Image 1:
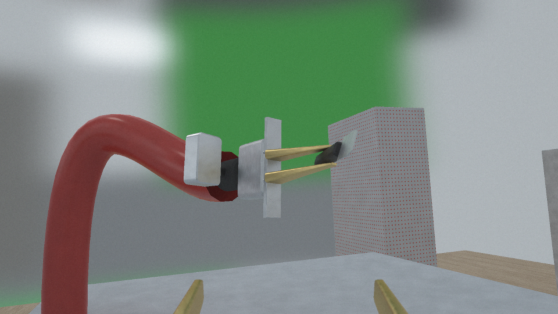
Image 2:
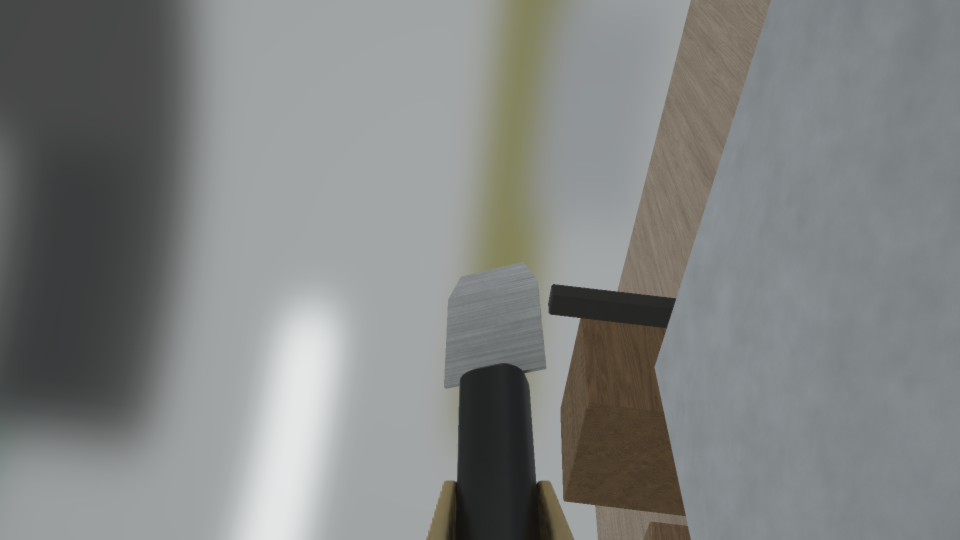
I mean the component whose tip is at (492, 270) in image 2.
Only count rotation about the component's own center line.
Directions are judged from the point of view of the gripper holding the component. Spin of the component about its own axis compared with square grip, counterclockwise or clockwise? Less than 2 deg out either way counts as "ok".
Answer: counterclockwise
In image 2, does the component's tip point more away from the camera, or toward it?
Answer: away
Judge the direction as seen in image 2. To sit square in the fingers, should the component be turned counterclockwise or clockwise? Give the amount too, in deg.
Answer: clockwise, 18 deg
